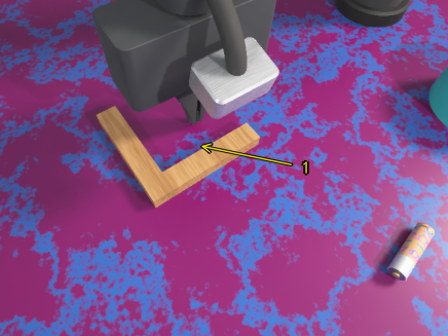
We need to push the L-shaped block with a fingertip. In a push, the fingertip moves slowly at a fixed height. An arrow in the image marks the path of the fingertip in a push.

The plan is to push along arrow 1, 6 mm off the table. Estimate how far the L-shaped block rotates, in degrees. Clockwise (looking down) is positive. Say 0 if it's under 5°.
-18
